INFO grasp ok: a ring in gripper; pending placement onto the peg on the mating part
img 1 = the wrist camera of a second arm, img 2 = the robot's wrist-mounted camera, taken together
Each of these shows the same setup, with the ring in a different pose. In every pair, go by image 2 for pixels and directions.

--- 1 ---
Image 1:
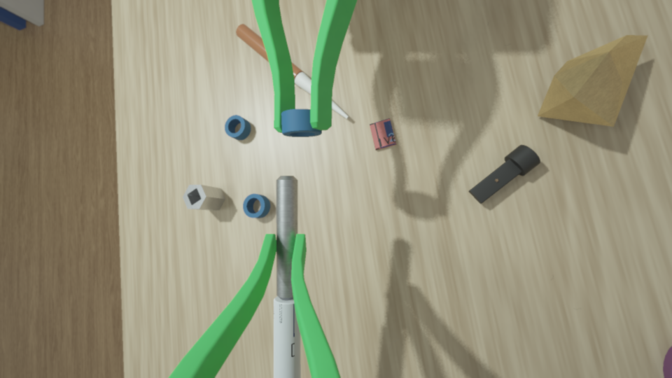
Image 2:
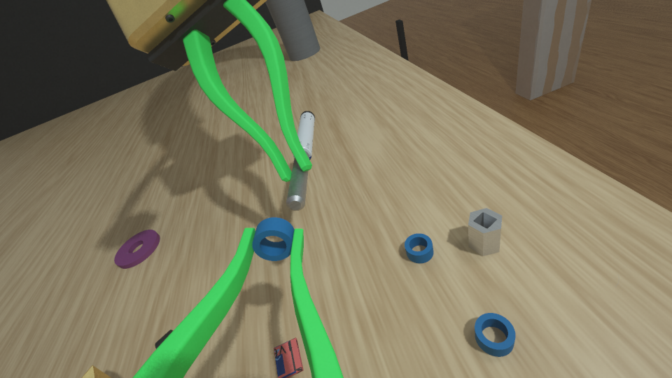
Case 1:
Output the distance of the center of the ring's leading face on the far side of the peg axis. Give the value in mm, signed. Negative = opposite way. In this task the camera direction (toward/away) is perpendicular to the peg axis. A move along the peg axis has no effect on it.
3.6
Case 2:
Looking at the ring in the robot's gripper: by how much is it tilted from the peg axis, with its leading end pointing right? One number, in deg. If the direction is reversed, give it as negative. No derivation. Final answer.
-1.1
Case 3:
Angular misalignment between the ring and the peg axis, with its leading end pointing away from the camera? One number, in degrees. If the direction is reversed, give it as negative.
1.7
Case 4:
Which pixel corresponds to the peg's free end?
(295, 205)
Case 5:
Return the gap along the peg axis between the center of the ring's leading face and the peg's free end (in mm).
19.3 mm

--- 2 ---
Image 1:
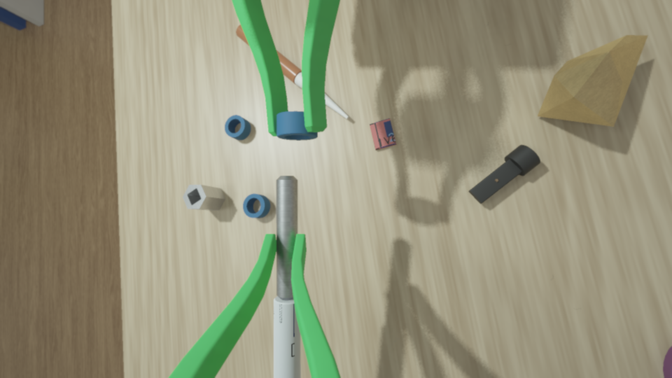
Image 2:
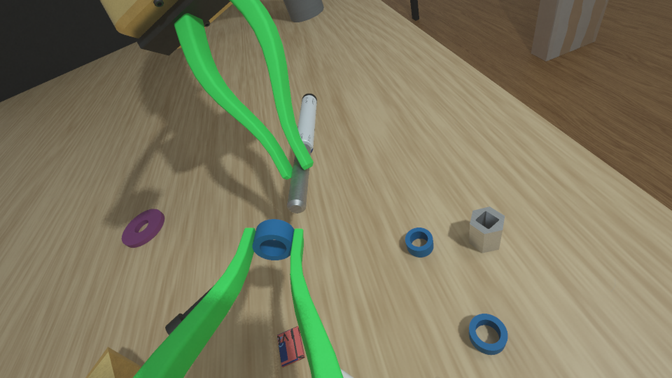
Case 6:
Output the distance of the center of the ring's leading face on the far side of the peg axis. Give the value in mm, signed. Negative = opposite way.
-0.1
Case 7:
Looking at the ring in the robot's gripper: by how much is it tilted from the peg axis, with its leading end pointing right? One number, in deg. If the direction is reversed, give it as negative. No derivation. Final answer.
-1.0
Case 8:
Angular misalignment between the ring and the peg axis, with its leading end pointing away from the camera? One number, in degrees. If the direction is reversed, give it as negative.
-0.1
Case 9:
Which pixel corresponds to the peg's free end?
(296, 209)
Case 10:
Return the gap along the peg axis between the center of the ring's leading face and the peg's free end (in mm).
17.4 mm

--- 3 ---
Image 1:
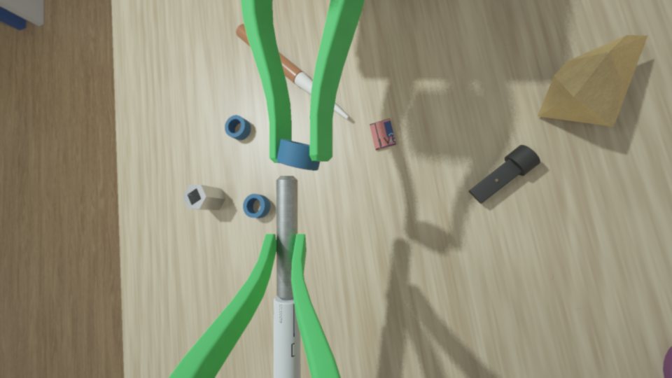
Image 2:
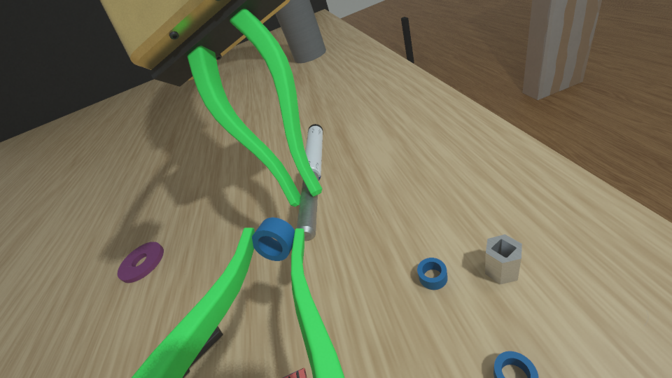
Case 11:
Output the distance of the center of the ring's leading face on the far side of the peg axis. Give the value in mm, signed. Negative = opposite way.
-4.0
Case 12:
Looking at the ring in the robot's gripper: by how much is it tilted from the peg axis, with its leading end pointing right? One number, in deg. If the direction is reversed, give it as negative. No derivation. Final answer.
15.7
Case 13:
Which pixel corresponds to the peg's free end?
(305, 236)
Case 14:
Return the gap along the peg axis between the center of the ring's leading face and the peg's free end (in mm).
4.1 mm
